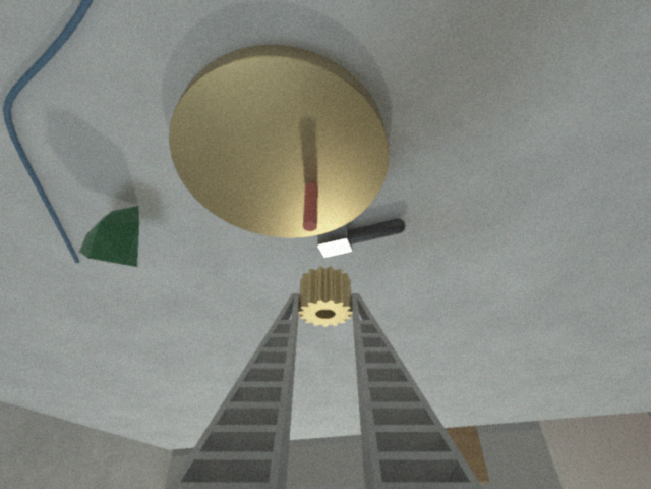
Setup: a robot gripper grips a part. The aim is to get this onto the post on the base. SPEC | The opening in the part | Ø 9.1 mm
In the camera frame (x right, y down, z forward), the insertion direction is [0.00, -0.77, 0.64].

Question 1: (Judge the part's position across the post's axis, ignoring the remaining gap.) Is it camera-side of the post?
Yes.
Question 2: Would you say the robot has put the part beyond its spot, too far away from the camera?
No
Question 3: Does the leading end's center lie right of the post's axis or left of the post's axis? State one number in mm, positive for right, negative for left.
8.4
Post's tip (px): [310, 226]
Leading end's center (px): [325, 280]
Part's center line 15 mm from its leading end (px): [325, 308]
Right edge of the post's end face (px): [317, 226]
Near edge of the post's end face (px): [310, 221]
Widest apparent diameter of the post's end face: 15 px
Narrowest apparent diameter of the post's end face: 10 px
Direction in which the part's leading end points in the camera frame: [0.00, -0.77, 0.64]
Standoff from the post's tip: 36.5 mm
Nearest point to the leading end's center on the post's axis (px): [308, 282]
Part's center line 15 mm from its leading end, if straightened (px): [325, 308]
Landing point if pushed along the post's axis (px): [325, 224]
